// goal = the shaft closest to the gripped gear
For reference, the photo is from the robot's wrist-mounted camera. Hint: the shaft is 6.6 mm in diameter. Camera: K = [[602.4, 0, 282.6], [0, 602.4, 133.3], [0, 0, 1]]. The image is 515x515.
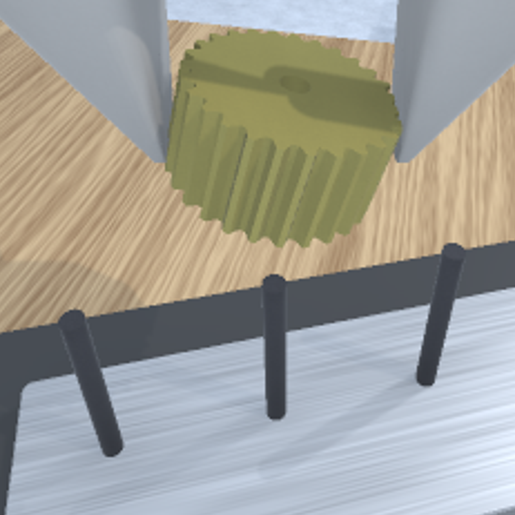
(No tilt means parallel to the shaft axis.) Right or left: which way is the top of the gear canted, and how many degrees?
Right, 14 degrees
